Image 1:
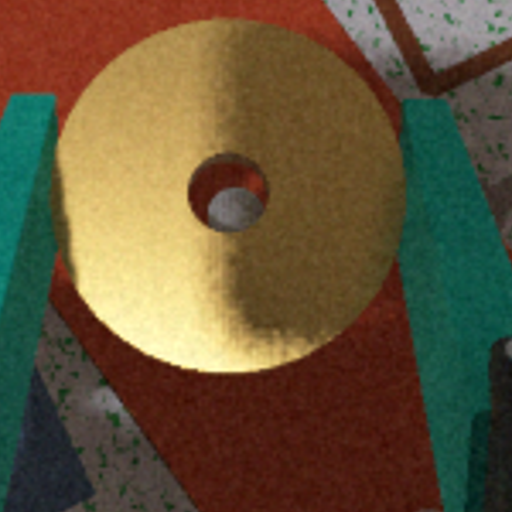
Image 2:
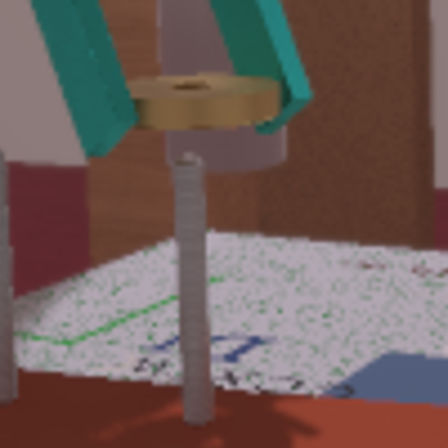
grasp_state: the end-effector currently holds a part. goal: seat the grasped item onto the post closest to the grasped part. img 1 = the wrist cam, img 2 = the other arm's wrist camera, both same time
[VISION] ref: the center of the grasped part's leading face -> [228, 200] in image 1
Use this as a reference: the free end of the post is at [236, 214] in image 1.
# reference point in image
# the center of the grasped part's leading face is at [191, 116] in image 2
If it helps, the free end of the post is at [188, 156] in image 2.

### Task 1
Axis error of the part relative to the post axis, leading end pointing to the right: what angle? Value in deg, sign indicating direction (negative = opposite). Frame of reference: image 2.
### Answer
0

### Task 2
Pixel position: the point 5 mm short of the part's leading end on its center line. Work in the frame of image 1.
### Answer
[228, 194]

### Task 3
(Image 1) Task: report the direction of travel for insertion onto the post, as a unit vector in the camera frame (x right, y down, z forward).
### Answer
[-0.01, 0.16, 0.99]

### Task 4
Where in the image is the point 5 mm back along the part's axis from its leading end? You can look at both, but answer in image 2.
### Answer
[190, 92]

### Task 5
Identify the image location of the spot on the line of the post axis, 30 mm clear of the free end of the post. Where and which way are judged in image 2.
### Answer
[183, 16]

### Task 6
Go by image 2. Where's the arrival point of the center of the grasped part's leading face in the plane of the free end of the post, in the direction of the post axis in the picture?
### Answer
[193, 156]

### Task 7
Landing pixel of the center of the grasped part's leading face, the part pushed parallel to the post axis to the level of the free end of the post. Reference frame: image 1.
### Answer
[227, 210]

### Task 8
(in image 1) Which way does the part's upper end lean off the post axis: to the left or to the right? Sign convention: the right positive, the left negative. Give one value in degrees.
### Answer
0

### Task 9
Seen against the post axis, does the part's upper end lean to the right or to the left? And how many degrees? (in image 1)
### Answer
0°
